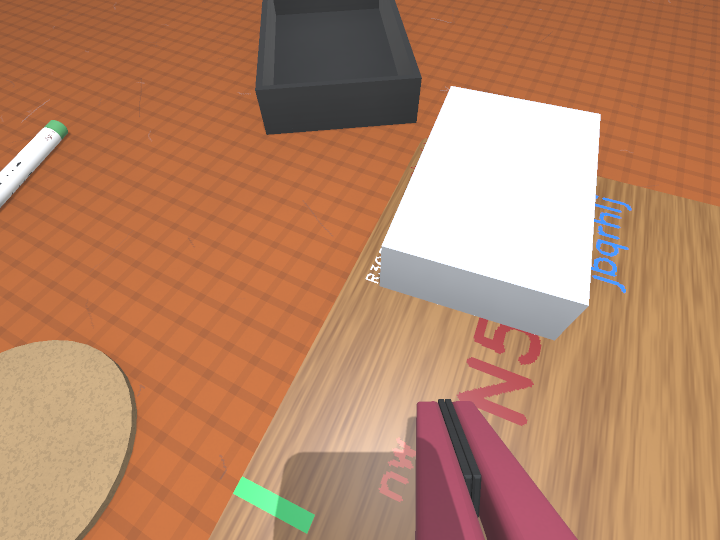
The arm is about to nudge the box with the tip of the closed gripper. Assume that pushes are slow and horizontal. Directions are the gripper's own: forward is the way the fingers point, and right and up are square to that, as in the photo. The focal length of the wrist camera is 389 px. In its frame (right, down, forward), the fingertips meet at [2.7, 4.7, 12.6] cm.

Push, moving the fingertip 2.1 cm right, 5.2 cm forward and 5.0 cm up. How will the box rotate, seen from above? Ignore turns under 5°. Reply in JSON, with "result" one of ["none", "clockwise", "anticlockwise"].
{"result": "none"}

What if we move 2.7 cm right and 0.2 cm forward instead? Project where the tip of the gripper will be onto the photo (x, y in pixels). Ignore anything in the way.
[523, 411]

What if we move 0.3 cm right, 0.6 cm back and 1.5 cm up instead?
[458, 381]
